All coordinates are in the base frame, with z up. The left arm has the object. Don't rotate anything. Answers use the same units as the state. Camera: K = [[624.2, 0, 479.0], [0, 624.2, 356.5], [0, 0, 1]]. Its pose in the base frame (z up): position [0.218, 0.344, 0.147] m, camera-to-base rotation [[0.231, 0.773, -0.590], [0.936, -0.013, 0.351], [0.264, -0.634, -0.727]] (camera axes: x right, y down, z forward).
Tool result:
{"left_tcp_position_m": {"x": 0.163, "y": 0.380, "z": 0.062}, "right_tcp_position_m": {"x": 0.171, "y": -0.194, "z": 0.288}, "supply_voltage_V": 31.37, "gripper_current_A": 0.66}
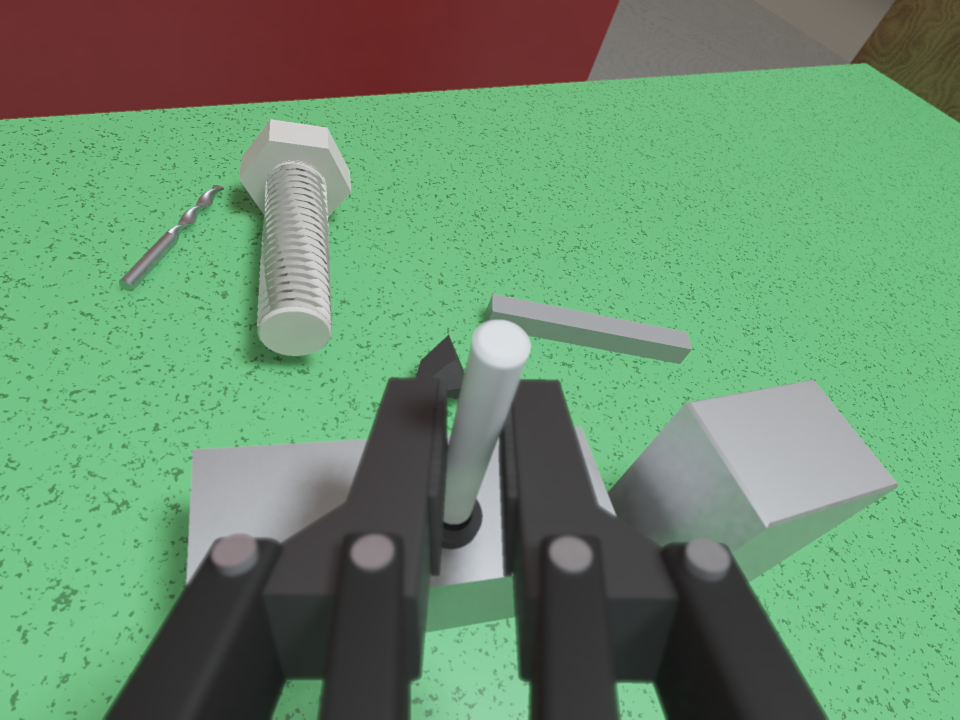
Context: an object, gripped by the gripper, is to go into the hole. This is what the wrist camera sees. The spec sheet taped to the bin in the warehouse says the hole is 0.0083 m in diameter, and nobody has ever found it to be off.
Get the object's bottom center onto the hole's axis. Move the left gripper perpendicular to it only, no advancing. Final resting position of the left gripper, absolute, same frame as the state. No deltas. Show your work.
Now at {"x": 0.163, "y": 0.380, "z": 0.062}
Move by {"x": 0.001, "y": 0.000, "z": 0.000}
x: 0.163 + 0.001 = 0.164
y: 0.380 + 0.000 = 0.380
z: 0.062 + 0.000 = 0.062
=> {"x": 0.164, "y": 0.380, "z": 0.062}
